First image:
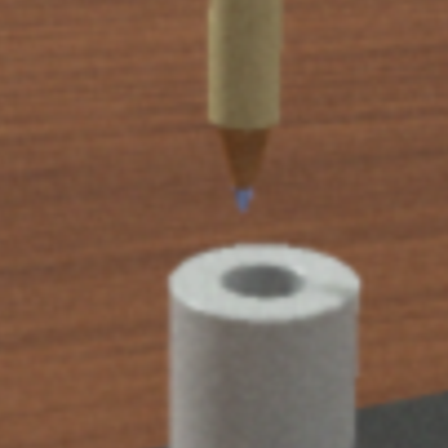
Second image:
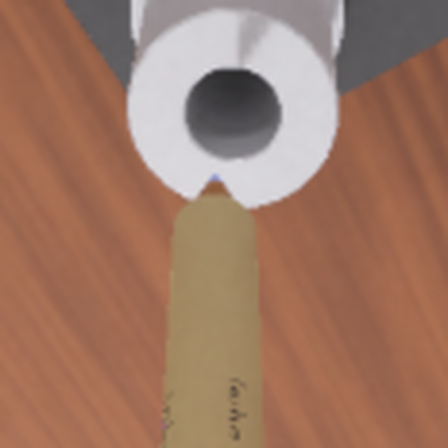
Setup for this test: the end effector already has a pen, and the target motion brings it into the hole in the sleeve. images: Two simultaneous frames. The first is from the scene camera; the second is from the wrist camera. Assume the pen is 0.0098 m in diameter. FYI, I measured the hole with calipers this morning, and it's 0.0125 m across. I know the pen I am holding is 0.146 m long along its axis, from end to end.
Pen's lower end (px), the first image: x=242, y=209
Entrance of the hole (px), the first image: x=265, y=280
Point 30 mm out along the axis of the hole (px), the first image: x=268, y=80
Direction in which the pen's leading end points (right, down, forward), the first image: [-0.07, 0.91, 0.41]
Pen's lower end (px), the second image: x=215, y=176
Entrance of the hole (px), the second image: x=233, y=115
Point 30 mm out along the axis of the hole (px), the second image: x=228, y=232
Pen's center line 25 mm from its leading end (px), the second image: x=214, y=282
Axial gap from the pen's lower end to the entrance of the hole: 9.9 mm
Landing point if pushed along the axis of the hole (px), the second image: x=217, y=140
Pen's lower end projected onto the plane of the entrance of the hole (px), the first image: x=242, y=273
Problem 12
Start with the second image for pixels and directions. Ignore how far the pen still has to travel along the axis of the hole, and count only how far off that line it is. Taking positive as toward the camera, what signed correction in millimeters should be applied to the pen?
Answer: +3.7 mm
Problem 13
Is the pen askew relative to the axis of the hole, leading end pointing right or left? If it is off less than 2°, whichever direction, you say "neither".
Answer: neither
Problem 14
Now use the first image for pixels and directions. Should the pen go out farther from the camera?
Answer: No
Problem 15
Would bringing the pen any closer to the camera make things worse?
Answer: No
